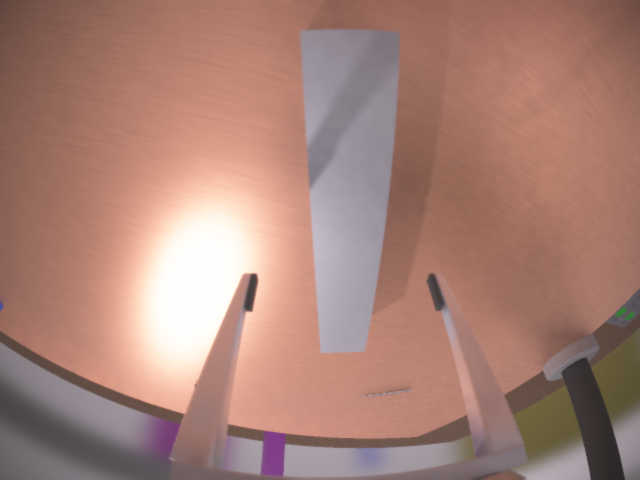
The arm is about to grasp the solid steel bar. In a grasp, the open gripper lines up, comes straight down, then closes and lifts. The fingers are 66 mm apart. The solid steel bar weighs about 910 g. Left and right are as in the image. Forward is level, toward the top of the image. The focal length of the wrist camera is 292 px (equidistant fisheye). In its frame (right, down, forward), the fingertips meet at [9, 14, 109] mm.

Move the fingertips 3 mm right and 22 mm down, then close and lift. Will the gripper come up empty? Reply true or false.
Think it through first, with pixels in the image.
Open fingertips: [272, 238] and [420, 240]
Their height above the table: 17 mm
Way in: clear.
The fingers overlap it by 7 mm from their tips.
Width at the pads: 28 mm
Once gripped, the pads press on it head-on.
Weight: about 910 g
Center of mass: [345, 237], 3 mm horizontally from the middle of where it's gripped
The pads can hold that.
Answer: false

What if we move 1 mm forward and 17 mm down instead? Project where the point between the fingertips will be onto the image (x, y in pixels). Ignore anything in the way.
[342, 246]

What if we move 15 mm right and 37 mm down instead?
[371, 219]
